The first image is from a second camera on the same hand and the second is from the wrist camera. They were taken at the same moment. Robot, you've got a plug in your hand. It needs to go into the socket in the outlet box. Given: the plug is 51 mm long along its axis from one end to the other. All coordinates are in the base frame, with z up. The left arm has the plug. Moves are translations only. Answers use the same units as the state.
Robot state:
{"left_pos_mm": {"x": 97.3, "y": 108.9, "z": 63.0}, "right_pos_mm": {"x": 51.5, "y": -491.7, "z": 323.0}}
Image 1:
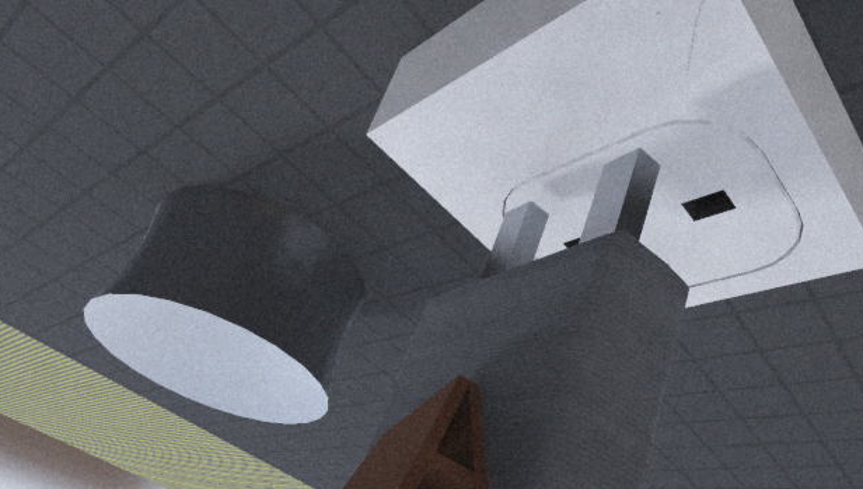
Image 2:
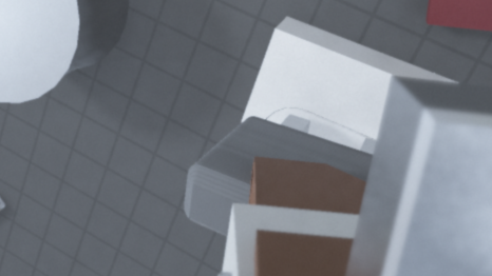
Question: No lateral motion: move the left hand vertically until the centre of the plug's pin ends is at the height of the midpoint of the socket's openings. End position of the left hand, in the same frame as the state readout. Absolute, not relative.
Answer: {"x": 97.3, "y": 108.9, "z": 57.2}
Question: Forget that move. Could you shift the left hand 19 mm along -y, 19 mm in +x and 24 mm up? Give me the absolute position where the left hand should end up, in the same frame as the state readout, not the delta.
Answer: {"x": 116.3, "y": 89.9, "z": 87.0}
